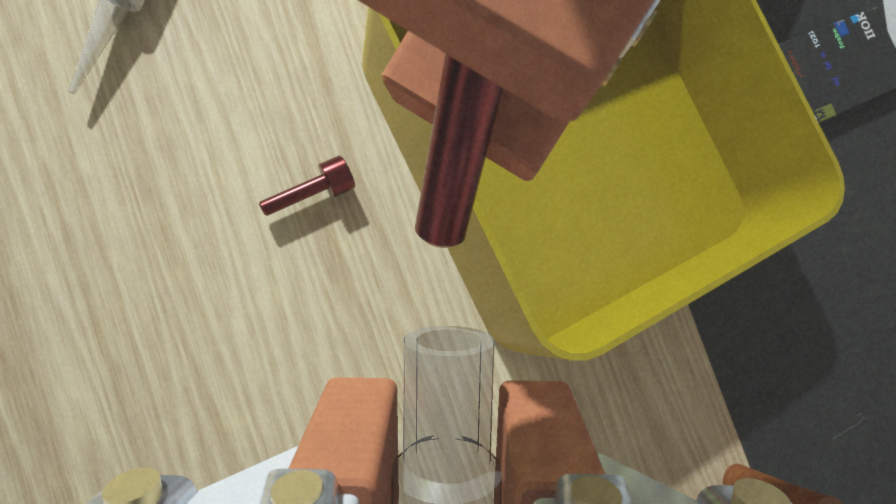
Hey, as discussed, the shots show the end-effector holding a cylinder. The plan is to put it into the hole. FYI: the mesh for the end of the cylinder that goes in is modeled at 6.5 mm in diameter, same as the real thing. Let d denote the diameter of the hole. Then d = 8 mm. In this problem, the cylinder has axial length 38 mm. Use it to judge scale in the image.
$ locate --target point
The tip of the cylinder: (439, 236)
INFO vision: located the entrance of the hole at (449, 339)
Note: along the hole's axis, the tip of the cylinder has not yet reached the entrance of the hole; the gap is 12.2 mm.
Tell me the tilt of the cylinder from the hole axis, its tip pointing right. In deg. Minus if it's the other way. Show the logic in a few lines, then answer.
Tip at (439, 236)
20 mm back along its center line: (473, 79)
If it were straight, that would be at (441, 71)
The difference has a component of 30.1 px right
At about 8.95 px/mm, that's 30.1 / 8.95 = 3.4 mm
Its back end leans asin(3.4 / 20) = 10° that way, so its tip points left
Answer: -10

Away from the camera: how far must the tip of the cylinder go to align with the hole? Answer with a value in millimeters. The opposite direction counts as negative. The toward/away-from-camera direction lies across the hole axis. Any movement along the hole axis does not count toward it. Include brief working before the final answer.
Tip at (439, 236), hole at (449, 339)
Gap along the axis ≈ 12.2 mm
Pushed straight in, it lands at (438, 329)
Its miss has a component of 9.9 px away from the camera
Scale that way ≈ 2.54 px/mm
Offset = 9.9 / 2.54 = 3.9 mm
Answer: -3.9

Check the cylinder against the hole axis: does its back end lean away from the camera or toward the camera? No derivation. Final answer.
toward

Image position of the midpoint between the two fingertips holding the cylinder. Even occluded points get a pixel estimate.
(452, 96)

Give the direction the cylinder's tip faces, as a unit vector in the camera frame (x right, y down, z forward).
[-0.19, 0.79, 0.58]

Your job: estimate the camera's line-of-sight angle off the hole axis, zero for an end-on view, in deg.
71°

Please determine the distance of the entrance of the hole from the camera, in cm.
6.3 cm

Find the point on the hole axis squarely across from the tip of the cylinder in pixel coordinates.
(450, 240)

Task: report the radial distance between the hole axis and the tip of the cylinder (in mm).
4.1 mm
